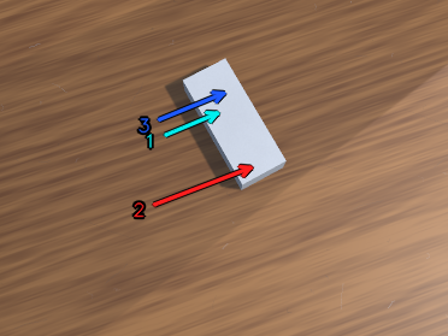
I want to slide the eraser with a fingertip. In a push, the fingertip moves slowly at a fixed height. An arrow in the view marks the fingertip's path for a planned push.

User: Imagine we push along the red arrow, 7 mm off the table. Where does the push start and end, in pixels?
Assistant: From (154, 204) to (250, 167)

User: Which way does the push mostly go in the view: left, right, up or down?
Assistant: right

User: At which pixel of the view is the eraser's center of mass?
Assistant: (233, 124)

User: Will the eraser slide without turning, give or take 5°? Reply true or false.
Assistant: false
